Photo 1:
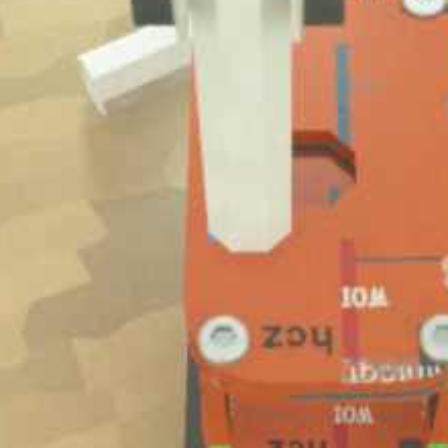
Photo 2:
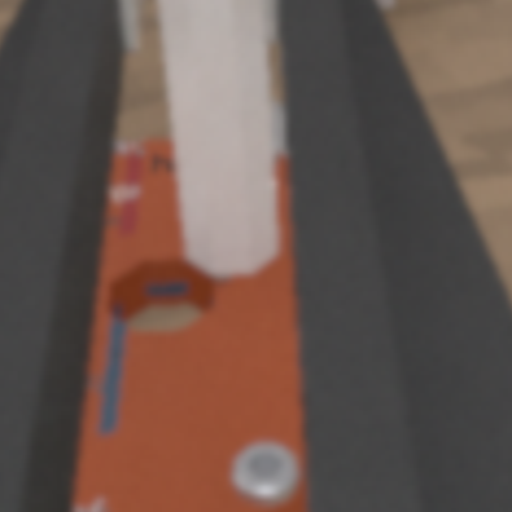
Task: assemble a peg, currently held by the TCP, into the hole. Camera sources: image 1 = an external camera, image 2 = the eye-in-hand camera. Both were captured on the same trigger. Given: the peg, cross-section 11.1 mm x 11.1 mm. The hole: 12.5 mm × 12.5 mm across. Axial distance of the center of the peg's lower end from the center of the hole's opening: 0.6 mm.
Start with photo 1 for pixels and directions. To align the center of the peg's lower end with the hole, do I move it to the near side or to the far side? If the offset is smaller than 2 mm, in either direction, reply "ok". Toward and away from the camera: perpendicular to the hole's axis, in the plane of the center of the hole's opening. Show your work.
Photo 1: tip at [250, 217], hole at [310, 168]
Photo 2: tip at [232, 242], hole at [161, 293]
Let g be the gap along the axis, d the offset away from photo 1's camera, and s the offset to the right in photo 1
s ≈ -8.5 mm
In photo 1 it looks -6.9 mm out along the axis: 0.52 g + 0.85 d + 0.03 s = -6.9
In photo 2 it looks 5.0 mm out along the axis: 0.76 g - 0.64 d + 0.07 s = 5.0
Solving: g = 0.5 mm, d = -8.1 mm
Answer: far side
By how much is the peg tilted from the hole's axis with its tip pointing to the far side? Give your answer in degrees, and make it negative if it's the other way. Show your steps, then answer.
If it were straight, the peg would be seen about 30° from end-on
It's seen about 34° from end-on
Its top leans 34 - 30 = 4° to the far side, so its tip points to the near side
Answer: -4
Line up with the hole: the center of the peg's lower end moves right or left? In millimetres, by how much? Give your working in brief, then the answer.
Tip at [250, 217], hole at [310, 168]
Gap along the axis ≈ 0.6 mm
Pushed straight in, it lands at [250, 219]
Its miss has a component of 61.5 px left
Scale that way ≈ 7.27 px/mm
Offset = 61.5 / 7.27 = 8.5 mm
Answer: 8.5 mm right
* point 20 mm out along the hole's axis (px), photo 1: [312, 85]
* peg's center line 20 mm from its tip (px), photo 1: [246, 127]
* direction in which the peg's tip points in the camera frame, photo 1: [-0.01, 0.56, 0.83]
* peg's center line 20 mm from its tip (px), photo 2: [221, 112]
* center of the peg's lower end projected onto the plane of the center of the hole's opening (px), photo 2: [232, 245]
